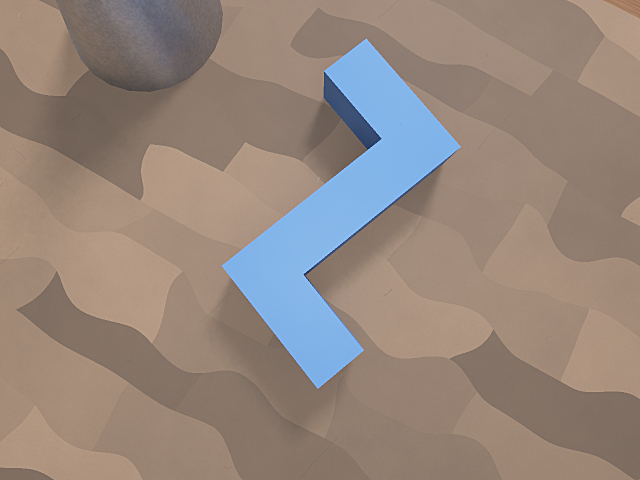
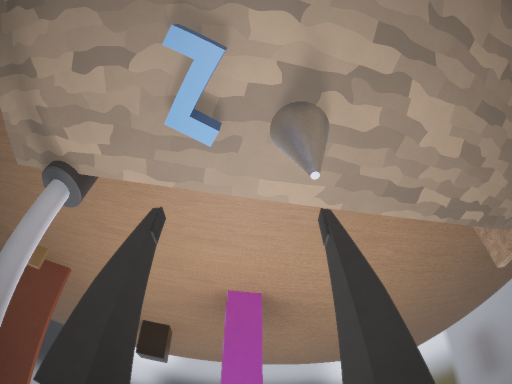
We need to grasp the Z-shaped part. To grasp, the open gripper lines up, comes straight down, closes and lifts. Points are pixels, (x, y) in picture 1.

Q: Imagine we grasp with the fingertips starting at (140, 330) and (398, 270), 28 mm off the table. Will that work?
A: No.
